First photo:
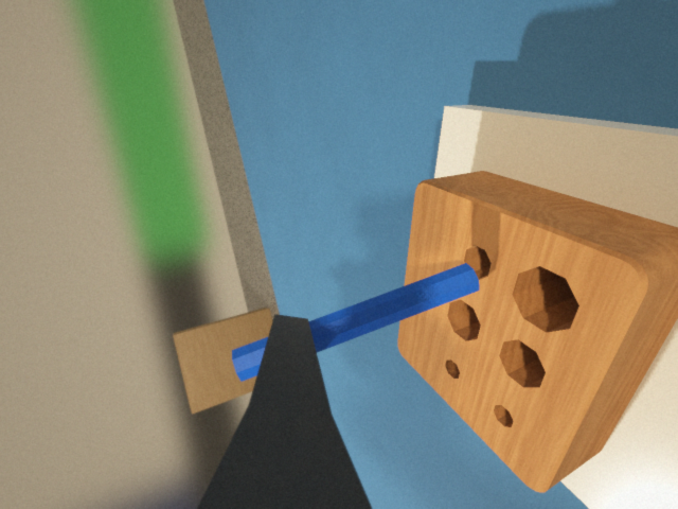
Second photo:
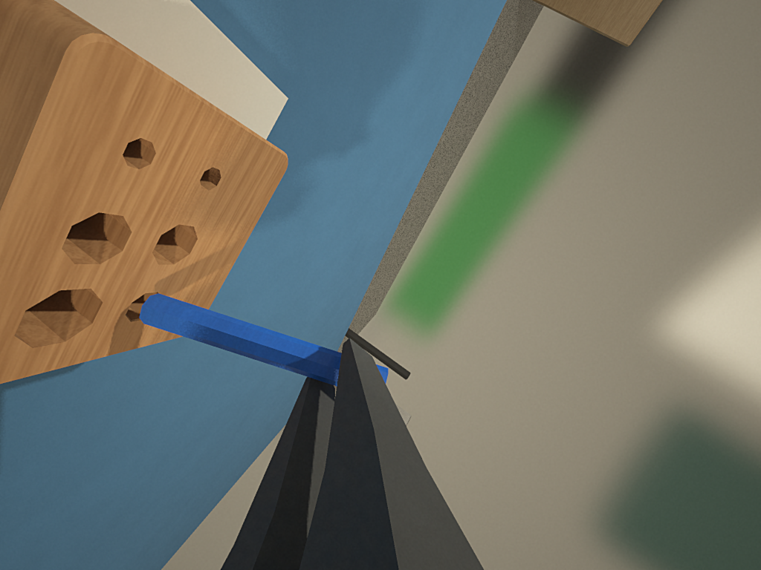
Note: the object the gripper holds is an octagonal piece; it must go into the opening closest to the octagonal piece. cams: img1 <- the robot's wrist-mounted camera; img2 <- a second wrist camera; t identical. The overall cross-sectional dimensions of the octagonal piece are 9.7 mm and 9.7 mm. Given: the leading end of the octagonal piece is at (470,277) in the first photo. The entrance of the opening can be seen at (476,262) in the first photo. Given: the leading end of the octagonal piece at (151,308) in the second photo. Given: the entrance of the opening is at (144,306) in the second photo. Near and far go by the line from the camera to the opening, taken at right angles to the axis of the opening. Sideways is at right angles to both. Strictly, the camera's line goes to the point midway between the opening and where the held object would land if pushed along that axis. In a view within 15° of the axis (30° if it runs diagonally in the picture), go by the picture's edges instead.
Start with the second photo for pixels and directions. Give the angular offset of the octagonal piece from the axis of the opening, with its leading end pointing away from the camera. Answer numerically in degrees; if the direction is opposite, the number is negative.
-1
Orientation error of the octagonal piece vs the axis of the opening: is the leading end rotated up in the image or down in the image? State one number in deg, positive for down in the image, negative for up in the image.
19
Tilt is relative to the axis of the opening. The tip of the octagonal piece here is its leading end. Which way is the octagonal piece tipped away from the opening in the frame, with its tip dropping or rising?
dropping
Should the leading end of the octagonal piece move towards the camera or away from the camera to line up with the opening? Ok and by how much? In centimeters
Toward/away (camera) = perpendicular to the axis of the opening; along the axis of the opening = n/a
Away, 0.41 cm
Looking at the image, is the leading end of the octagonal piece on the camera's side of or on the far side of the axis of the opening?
Camera's side
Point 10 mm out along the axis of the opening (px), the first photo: (453,269)
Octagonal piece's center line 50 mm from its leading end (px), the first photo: (327,331)
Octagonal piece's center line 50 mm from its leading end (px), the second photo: (298,356)
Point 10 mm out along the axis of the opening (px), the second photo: (165,323)
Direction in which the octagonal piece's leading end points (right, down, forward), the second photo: [-0.95, -0.31, -0.02]
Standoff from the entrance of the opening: 0.49 cm
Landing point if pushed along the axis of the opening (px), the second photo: (140,299)
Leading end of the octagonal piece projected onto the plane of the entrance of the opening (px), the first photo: (480,274)
